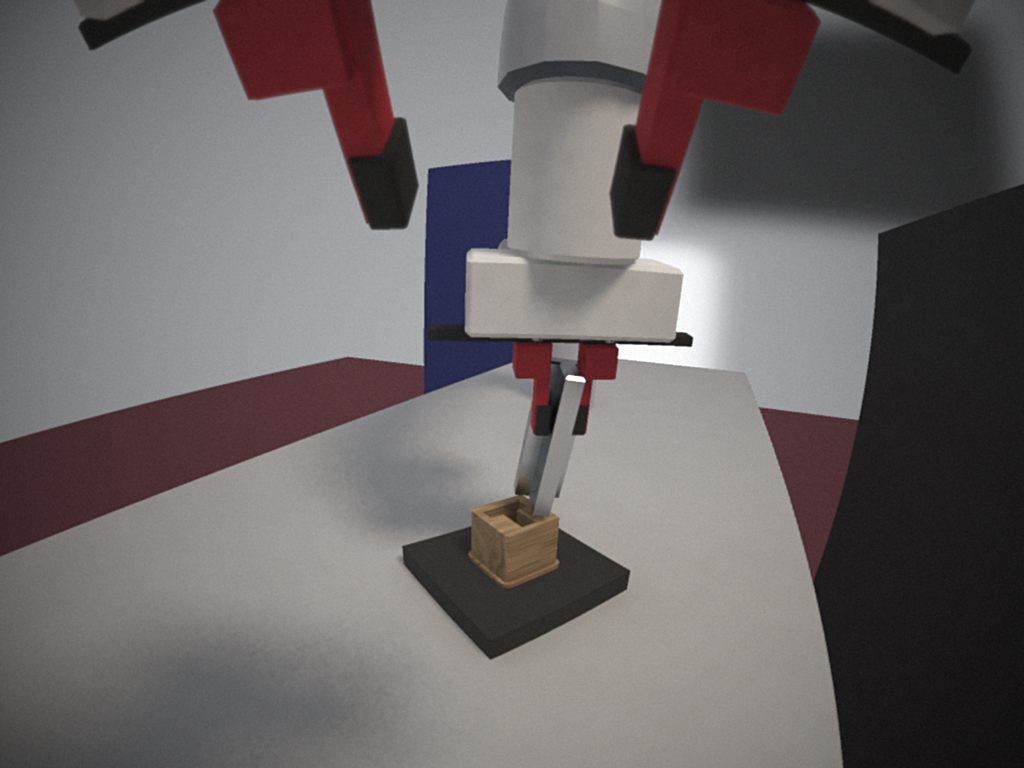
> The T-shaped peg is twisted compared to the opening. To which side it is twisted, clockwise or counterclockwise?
Clockwise
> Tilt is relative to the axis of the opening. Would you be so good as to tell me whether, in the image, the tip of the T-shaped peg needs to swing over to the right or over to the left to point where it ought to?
It needs to swing 8.5° over to the right.
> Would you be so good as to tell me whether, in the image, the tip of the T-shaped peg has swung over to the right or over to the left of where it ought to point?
It has swung 8.5° over to the left.
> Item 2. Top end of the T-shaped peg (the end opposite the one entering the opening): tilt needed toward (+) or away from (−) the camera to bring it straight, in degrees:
-10.0°
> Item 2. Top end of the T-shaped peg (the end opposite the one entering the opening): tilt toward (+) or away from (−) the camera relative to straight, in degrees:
10.0°
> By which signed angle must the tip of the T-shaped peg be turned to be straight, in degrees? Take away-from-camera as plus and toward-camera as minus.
-10.0°
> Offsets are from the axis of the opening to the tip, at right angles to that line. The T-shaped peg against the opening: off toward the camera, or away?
away
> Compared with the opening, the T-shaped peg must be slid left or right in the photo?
Left
